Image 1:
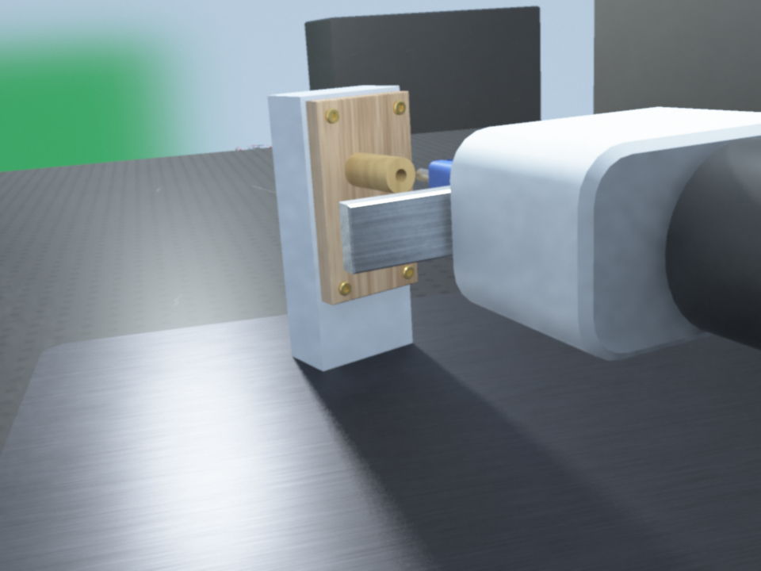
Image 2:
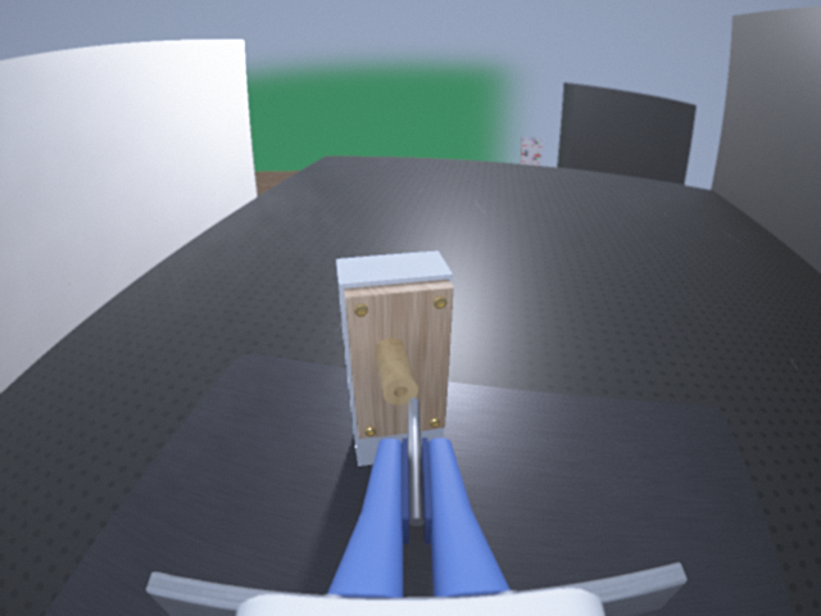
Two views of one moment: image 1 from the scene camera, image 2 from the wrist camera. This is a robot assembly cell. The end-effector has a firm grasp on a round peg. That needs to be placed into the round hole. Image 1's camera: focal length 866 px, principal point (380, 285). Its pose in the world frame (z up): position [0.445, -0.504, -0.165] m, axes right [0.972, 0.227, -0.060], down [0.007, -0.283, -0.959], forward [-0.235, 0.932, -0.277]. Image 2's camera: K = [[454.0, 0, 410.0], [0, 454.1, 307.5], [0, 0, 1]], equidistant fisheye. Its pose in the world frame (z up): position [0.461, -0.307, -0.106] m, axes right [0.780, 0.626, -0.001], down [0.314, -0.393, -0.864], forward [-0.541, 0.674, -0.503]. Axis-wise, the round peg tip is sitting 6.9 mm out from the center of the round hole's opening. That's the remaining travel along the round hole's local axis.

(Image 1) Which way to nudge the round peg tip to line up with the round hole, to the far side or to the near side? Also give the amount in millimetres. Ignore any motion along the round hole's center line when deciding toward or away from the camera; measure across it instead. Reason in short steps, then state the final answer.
Image 1: leading end at (420, 174), round hole at (401, 175)
Image 2: leading end at (413, 402), round hole at (400, 391)
Let g be the gap along the axis, d the offset away from image 1's camera, and s the offset downward in image 1
s ≈ -1.4 mm
In image 1 it looks 6.5 mm out along the axis: 0.62 g + 0.79 d = 6.5
In image 2 it looks 3.2 mm across the axis (right is positive): 0.91 d - 0.42 s = 3.2
Solving: g = 6.8 mm, d = 2.9 mm
Final answer: Near side, 2.9 mm
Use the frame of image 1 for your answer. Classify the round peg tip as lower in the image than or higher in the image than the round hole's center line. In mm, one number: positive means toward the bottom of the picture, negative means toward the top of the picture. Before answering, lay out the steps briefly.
Leading end at (420, 174), round hole at (401, 175)
Gap along the axis ≈ 6.9 mm
Pushed straight in, it lands at (408, 172)
Its miss has a component of 4.0 px toward the top of the picture
Scale that way ≈ 2.93 px/mm
Offset = 4.0 / 2.93 = 1.4 mm
Final answer: -1.4
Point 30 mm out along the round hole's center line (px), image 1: (459, 184)
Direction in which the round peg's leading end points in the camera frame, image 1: [-0.44, -0.22, 0.87]
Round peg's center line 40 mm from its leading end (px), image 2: (415, 496)
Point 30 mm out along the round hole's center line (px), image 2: (417, 454)
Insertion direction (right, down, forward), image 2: [-0.19, -0.49, 0.85]
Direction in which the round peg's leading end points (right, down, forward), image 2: [-0.01, -0.50, 0.87]
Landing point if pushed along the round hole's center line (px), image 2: (409, 389)
